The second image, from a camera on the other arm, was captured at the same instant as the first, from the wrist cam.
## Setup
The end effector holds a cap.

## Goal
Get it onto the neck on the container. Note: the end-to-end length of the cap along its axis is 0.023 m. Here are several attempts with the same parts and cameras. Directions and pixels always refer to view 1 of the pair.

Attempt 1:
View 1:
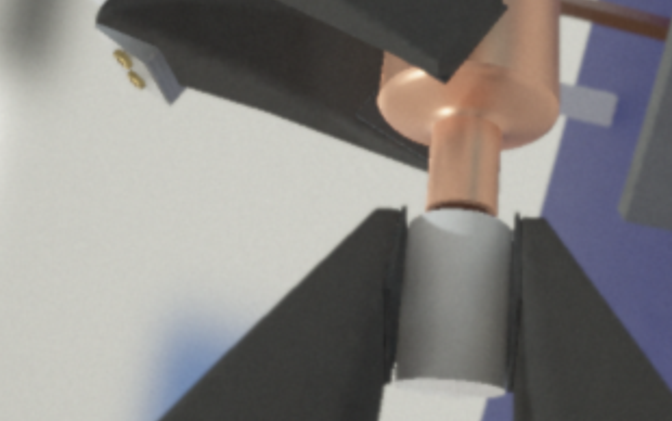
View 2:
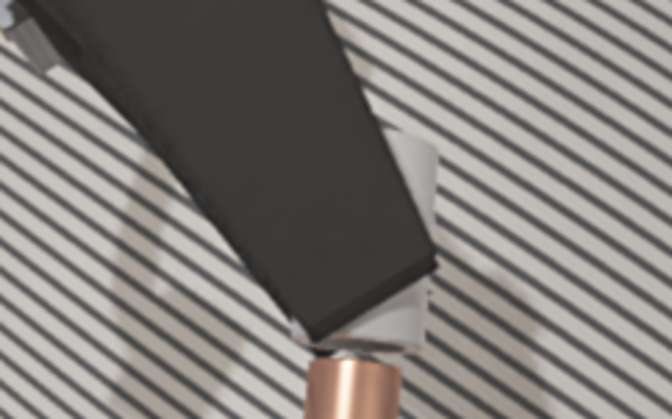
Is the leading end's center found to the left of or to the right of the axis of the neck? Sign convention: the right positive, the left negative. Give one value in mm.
0

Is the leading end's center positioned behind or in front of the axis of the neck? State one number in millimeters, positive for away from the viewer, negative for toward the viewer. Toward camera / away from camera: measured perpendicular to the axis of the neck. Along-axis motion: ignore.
0

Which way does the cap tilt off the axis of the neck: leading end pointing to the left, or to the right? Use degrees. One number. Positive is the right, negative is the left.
0
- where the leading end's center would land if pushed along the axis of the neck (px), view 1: (461, 214)

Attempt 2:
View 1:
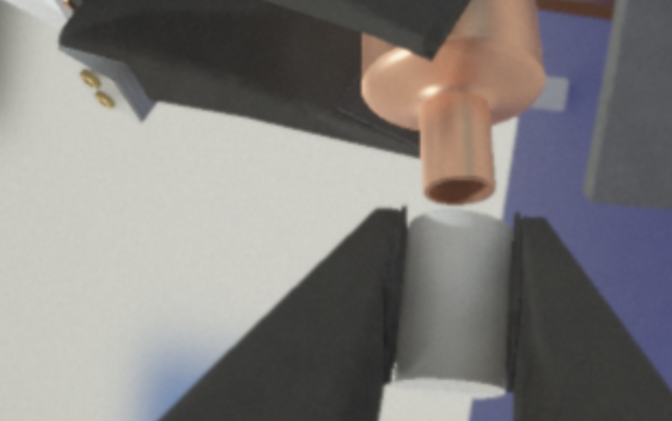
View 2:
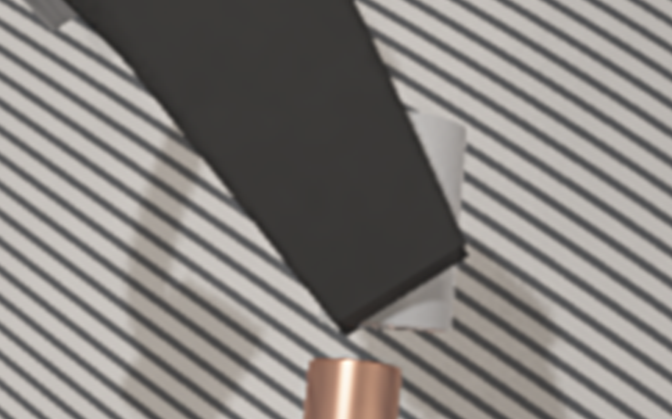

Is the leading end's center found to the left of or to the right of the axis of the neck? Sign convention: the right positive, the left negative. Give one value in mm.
0

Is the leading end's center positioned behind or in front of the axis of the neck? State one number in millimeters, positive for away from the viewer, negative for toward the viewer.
3

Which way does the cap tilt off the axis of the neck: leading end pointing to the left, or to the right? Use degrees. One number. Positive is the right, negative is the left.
7
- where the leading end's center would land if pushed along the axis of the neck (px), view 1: (458, 200)

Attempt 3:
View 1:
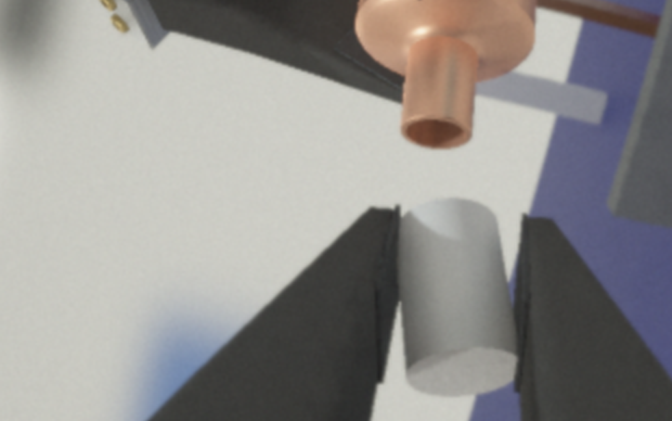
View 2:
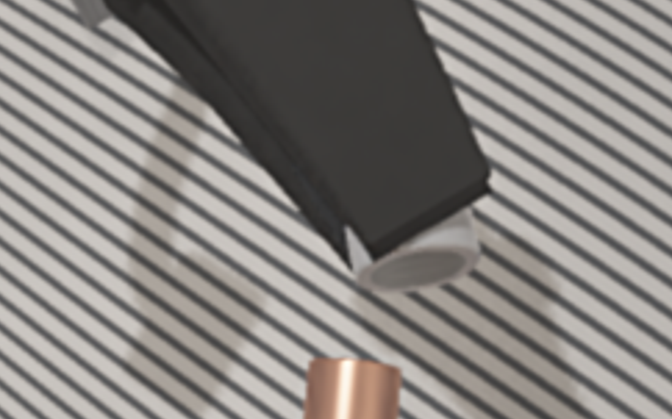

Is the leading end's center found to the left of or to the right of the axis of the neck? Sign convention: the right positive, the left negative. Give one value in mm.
3

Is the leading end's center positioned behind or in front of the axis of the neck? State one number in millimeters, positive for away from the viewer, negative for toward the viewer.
6

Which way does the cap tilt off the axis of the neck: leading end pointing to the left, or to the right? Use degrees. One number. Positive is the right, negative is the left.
-9
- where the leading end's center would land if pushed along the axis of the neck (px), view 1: (452, 154)

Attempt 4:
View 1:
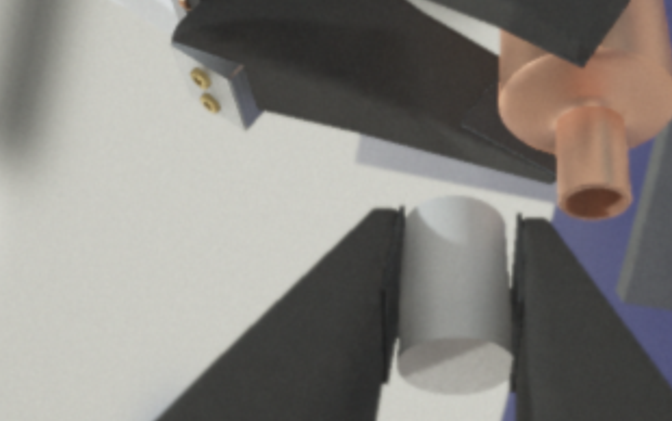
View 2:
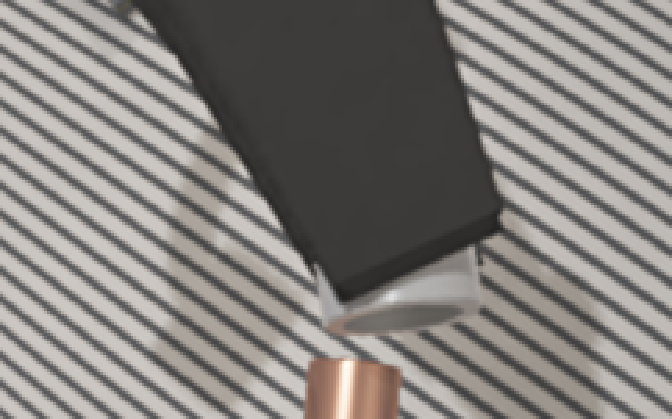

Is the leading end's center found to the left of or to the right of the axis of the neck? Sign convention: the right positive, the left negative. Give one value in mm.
-20

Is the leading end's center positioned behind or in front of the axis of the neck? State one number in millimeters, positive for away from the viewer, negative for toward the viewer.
3

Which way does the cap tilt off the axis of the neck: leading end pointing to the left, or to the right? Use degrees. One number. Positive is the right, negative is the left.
-4
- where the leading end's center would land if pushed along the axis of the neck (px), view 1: (455, 213)
